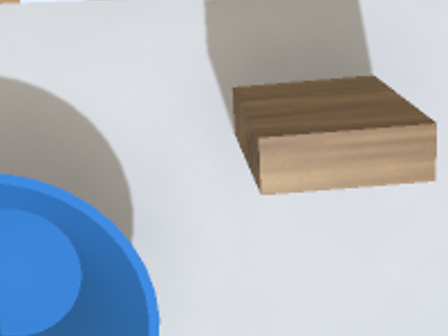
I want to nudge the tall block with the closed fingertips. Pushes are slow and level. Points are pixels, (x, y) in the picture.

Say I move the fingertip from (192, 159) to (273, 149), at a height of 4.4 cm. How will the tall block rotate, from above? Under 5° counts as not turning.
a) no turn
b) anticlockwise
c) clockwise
a
